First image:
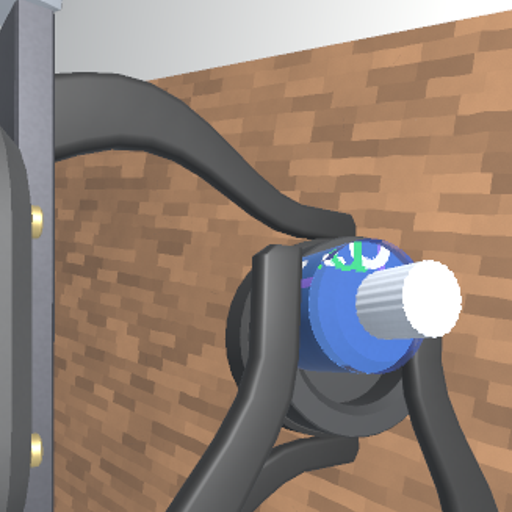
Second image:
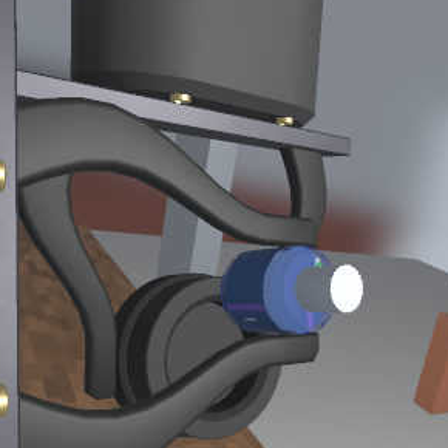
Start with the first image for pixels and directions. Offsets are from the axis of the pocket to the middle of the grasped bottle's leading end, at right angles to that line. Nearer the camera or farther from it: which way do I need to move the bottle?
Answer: Farther from it.
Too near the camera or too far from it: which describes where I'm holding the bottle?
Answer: Too near the camera.
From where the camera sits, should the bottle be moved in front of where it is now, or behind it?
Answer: behind
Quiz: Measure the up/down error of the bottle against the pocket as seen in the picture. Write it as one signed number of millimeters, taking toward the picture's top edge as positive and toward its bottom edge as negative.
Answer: +5.4 mm
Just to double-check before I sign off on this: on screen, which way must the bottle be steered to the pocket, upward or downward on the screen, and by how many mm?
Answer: Downward, 5.4 mm
